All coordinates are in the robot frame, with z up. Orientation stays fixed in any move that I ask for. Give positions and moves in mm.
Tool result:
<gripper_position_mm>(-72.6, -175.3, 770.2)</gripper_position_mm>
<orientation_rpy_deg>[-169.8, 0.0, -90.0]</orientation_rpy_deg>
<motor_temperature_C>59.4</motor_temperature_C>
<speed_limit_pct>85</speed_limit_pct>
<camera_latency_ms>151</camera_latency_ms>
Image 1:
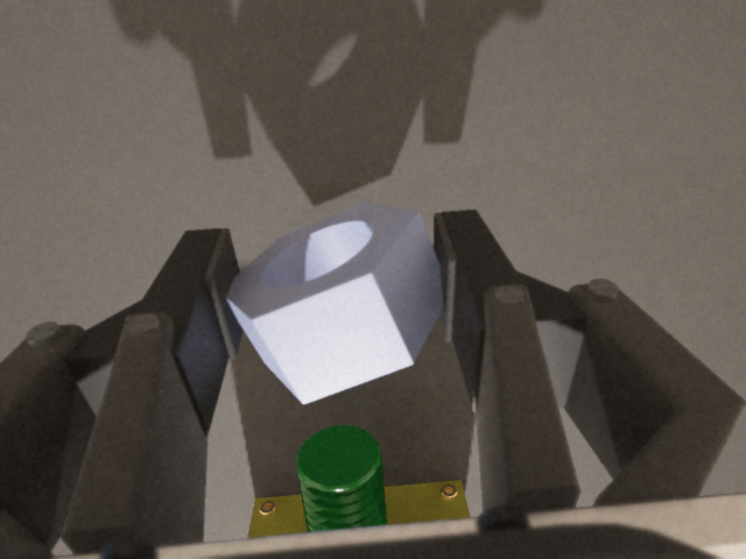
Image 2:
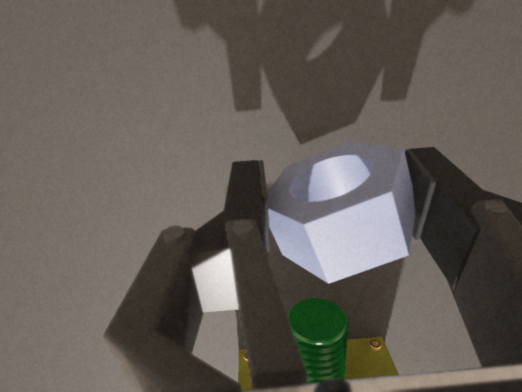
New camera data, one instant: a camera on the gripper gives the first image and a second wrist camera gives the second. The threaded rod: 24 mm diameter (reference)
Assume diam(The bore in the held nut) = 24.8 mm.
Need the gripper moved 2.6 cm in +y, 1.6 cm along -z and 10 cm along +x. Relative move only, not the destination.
(100.0, 26.0, -16.0)
